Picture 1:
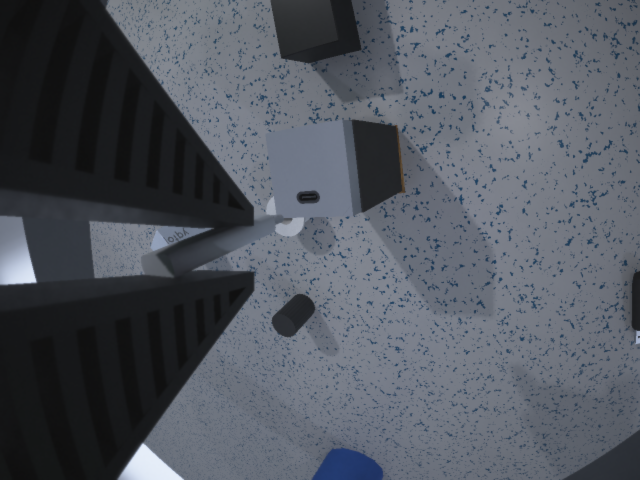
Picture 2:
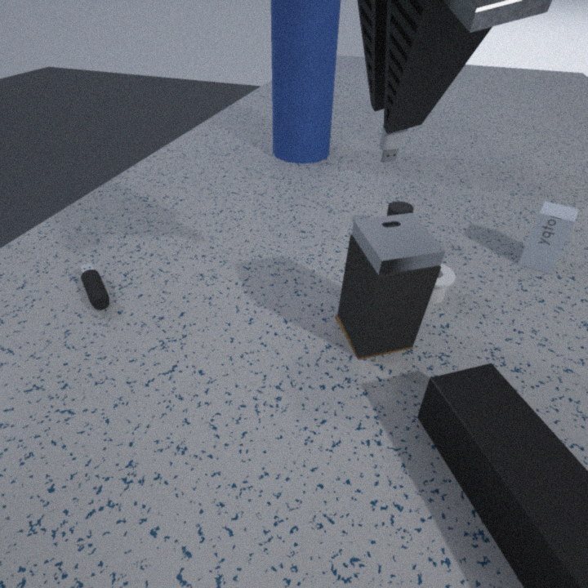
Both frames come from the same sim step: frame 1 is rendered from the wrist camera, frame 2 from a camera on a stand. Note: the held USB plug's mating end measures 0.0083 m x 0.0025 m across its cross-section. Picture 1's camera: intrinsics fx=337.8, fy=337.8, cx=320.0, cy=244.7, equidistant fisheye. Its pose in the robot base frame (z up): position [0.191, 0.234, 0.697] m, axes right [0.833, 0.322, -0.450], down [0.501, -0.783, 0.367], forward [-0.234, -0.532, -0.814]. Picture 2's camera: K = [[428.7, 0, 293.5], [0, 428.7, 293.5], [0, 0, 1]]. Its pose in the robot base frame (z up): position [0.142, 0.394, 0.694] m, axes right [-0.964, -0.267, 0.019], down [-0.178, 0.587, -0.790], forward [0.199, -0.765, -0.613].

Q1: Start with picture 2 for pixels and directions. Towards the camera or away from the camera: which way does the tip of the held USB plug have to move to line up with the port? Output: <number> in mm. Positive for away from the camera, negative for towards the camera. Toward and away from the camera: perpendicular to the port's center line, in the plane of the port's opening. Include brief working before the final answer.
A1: Picture 2: tip at (388, 160), port at (391, 224)
Picture 1: tip at (273, 219), port at (308, 197)
Let g be the gap along the axis, d the offset away from picture 2's camera, and s the offset to the right in picture 2
s ≈ -8.4 mm
In picture 2 it looks 29.8 mm out along the axis: 0.85 g + 0.53 d + 0.01 s = 29.8
In picture 1 it looks 2.9 mm across the axis (down is positive): 0.72 d - 0.69 s = 2.9
Solving: g = 37.7 mm, d = -4.0 mm
So: +4.0
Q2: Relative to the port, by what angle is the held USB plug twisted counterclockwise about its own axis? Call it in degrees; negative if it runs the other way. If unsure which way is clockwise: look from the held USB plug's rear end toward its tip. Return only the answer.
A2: +3
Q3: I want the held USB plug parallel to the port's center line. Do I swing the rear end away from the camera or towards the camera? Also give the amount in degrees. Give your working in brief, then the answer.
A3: If it were straight, the held USB plug would be seen about 66° from end-on
It's seen about 66° from end-on
Its rear end leans 66 - 66 = 0°
So: 0°
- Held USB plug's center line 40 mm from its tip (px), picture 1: (168, 261)
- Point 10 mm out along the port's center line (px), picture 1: (295, 201)
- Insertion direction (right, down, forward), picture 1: [0.46, -0.28, 0.84]
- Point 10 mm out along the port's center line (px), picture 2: (395, 208)
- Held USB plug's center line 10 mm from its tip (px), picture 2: (392, 140)
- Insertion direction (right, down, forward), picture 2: [-0.04, 0.73, 0.68]
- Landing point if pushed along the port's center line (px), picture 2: (375, 225)
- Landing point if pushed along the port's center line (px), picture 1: (328, 198)
